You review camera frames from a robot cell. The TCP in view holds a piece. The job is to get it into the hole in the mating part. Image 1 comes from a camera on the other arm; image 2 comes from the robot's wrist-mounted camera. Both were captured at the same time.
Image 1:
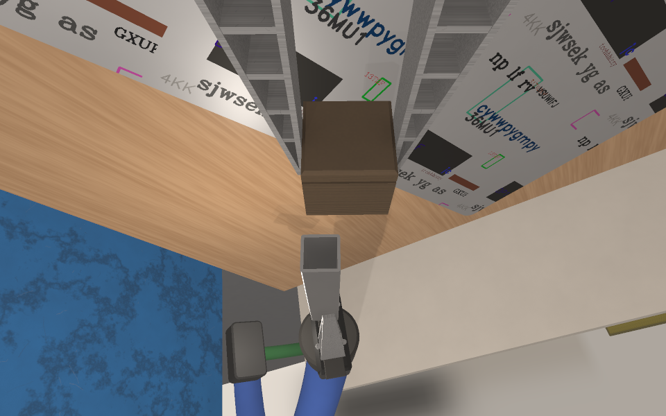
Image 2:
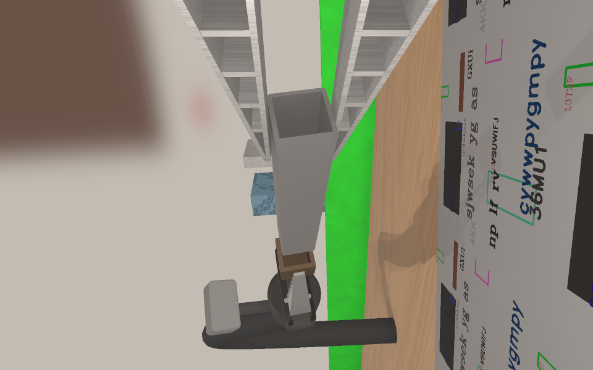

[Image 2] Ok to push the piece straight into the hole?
Not yet. Move the piece 11.5 mm away from the viewer. Then push it straight in.

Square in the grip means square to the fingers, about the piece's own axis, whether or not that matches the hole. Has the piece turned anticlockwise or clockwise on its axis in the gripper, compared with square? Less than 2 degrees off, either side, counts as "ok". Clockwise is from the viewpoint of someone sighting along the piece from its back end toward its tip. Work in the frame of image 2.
Anticlockwise
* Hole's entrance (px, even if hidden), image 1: (346, 180)
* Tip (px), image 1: (320, 252)
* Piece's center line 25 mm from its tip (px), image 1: (321, 268)
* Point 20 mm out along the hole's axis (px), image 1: (344, 206)
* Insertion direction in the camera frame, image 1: [0.01, -0.46, -0.89]
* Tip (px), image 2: (296, 237)
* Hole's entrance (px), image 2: (295, 251)
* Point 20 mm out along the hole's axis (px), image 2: (295, 243)
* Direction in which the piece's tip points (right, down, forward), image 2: [-0.03, 0.48, 0.88]
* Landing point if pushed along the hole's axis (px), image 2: (294, 266)
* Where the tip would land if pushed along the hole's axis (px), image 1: (314, 186)
